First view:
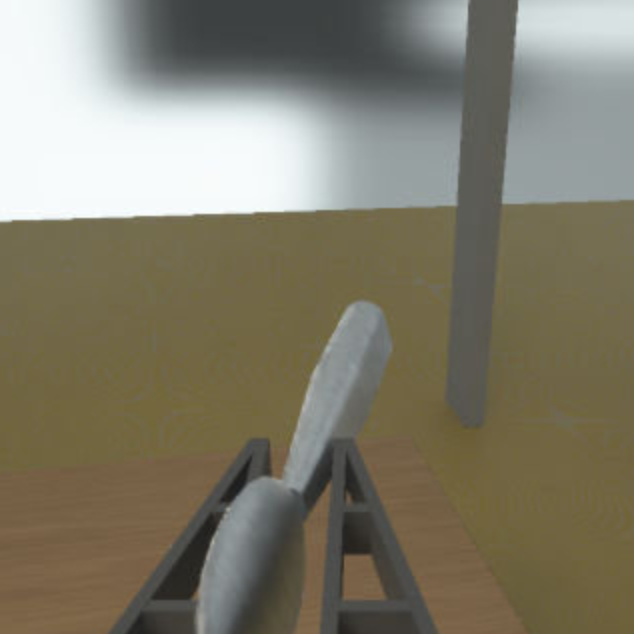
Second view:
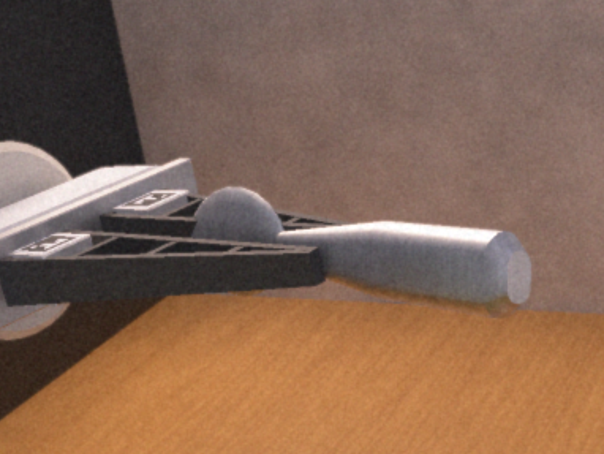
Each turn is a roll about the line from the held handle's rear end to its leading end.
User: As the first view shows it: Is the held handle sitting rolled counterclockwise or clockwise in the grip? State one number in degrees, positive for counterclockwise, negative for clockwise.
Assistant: 15
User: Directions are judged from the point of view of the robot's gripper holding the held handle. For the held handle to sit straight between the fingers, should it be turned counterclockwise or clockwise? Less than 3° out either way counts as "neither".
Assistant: Clockwise
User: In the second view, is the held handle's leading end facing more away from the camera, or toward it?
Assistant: Toward
